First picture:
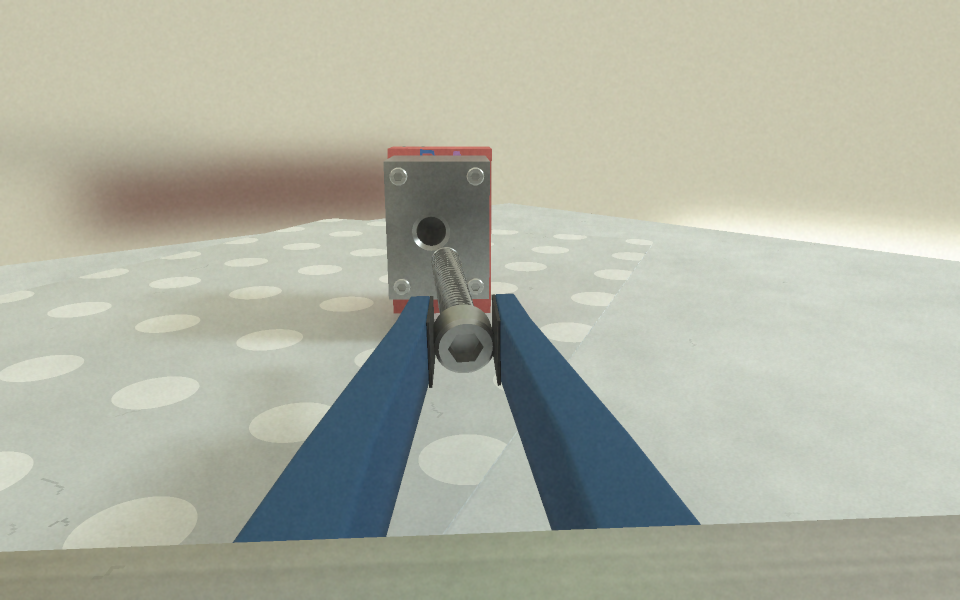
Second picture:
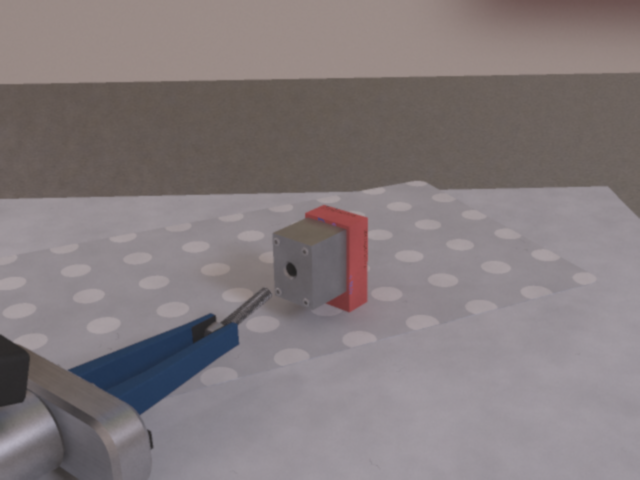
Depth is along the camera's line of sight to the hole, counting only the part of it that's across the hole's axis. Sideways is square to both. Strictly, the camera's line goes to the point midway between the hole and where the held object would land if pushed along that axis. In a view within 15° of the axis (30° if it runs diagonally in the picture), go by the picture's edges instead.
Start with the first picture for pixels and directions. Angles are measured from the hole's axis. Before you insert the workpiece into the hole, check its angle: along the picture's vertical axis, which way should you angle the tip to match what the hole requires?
Down

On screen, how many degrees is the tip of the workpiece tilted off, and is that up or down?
8°, up

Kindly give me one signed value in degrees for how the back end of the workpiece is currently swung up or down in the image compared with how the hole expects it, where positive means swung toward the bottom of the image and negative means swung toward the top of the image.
+8°

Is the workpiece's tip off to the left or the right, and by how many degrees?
The left, 6°

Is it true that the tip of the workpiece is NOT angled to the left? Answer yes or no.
no

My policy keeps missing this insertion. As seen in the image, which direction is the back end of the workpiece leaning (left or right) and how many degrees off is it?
Right, 6 degrees

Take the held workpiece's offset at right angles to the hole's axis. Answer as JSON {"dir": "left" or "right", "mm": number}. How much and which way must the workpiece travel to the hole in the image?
{"dir": "left", "mm": 6.0}

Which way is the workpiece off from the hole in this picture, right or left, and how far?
Right, 6.0 mm

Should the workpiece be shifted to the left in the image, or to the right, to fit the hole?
It should be shifted to the left.

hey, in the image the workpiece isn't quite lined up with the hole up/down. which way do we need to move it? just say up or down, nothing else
up

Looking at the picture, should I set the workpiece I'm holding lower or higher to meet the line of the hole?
higher
